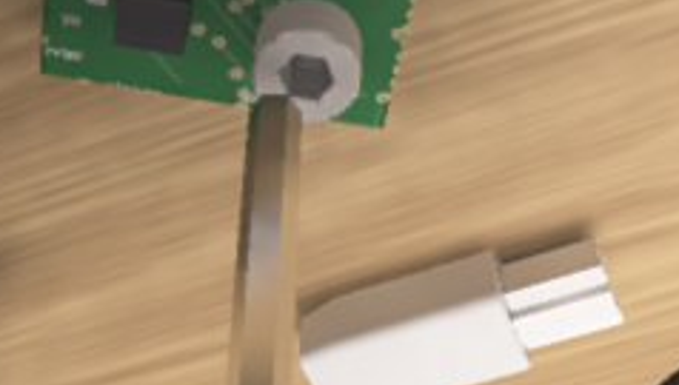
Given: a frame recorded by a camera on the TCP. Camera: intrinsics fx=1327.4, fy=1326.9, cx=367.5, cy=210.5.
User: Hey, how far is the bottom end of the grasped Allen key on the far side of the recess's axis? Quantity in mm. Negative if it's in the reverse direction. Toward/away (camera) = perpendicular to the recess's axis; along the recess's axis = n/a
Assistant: -0.3
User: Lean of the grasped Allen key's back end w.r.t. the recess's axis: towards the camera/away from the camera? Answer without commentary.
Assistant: away
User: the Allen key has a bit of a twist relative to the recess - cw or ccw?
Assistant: ccw
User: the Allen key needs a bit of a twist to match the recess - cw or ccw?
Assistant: cw
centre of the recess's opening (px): (306, 78)
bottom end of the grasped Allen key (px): (275, 110)
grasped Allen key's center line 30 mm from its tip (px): (263, 304)
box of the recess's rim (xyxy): [279, 55, 333, 101]
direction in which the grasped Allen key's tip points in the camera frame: [-0.01, -0.70, 0.71]
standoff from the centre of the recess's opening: 8.2 mm
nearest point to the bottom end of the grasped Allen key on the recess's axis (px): (303, 115)
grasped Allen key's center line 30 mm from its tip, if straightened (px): (259, 275)
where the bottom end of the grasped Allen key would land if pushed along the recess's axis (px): (279, 74)
